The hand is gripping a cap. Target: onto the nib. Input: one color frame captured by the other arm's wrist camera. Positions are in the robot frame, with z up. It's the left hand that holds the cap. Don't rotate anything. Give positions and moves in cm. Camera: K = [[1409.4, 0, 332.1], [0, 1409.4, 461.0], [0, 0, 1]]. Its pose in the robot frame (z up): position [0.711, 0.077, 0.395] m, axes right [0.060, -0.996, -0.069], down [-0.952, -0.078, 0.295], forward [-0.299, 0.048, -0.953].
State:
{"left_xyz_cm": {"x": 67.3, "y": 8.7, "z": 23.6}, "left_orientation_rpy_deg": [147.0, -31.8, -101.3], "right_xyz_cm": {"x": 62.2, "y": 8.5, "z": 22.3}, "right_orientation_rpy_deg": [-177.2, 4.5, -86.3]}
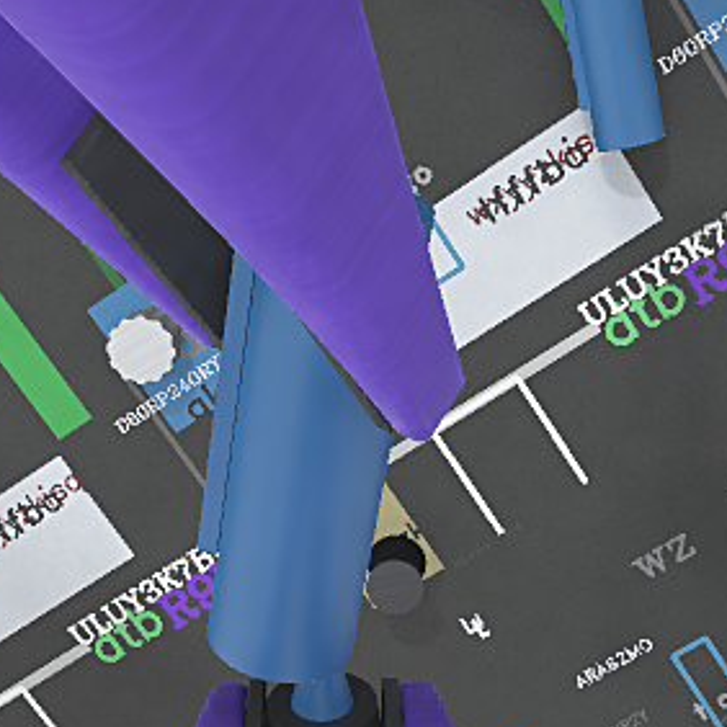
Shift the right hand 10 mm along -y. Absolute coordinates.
{"x": 62.2, "y": 7.5, "z": 22.3}
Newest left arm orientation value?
[147.0, -31.8, -101.3]
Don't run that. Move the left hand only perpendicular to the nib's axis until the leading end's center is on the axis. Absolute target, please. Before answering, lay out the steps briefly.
Now at {"x": 67.3, "y": 8.7, "z": 23.6}
Move by {"x": 0.0, "y": -0.5, "z": 0.1}
x: 67.3 + 0.0 = 67.3
y: 8.7 - 0.5 = 8.2
z: 23.6 + 0.1 = 23.7
=> {"x": 67.3, "y": 8.2, "z": 23.7}
